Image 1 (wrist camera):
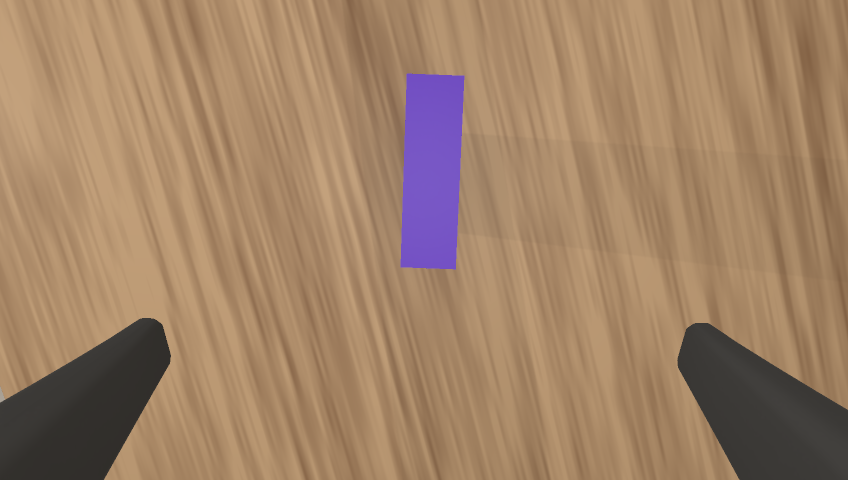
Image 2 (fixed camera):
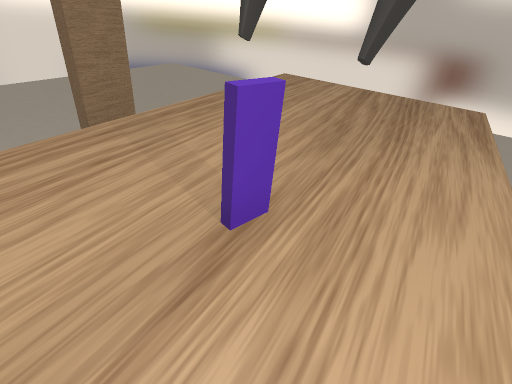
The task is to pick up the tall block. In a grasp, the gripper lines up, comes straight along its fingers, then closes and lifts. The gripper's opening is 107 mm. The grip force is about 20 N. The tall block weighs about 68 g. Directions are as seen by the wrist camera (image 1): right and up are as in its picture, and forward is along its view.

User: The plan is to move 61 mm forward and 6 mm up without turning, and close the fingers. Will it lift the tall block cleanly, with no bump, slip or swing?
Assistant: No

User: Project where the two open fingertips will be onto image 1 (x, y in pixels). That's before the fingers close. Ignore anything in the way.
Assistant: (261, 284) and (584, 287)

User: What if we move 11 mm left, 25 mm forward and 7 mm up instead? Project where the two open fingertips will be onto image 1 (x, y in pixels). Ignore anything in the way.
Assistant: (174, 291) and (588, 295)

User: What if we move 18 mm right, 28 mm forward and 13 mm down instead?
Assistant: (291, 368) and (695, 371)

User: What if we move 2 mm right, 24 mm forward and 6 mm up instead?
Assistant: (222, 297) and (640, 301)

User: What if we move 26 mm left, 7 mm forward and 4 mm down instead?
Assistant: (67, 353) and (547, 357)
